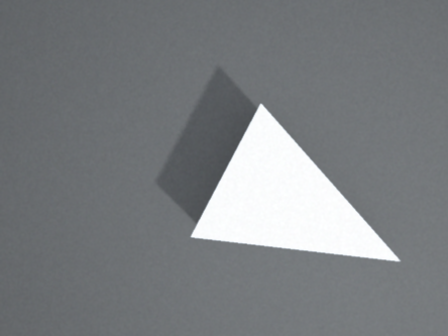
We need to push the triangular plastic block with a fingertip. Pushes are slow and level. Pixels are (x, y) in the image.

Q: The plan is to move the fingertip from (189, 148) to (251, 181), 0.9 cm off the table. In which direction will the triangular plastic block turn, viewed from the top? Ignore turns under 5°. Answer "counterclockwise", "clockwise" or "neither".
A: neither
